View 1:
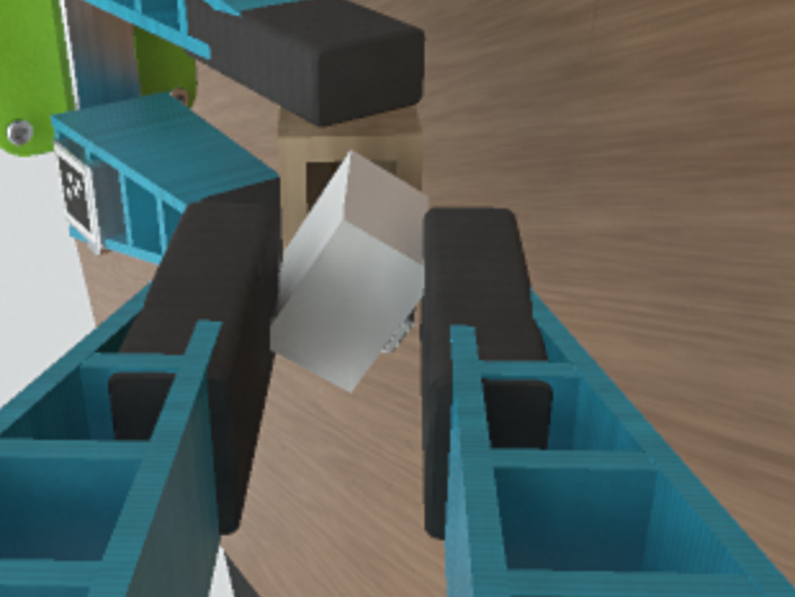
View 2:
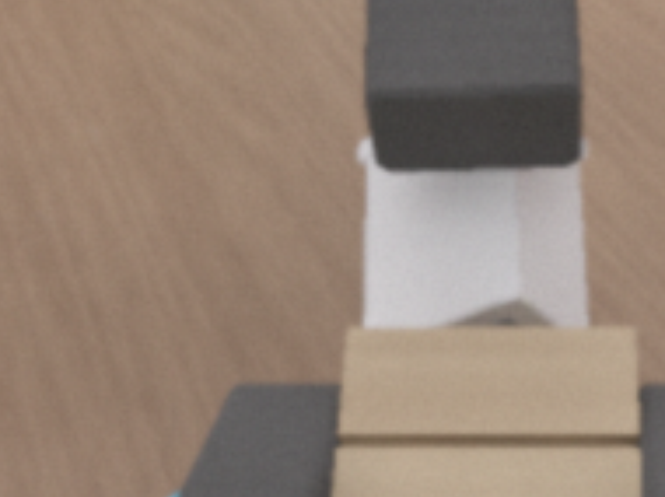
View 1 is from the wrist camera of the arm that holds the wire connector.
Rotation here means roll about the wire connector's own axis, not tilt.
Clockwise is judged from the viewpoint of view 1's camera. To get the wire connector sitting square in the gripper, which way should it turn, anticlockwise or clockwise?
Anticlockwise

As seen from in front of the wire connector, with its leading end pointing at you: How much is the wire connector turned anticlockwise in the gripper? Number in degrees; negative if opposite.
32

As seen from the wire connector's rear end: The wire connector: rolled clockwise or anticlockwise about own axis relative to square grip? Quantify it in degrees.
Clockwise, 32 degrees

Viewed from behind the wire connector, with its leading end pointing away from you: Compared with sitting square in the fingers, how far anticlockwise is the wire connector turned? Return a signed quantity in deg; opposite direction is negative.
-32
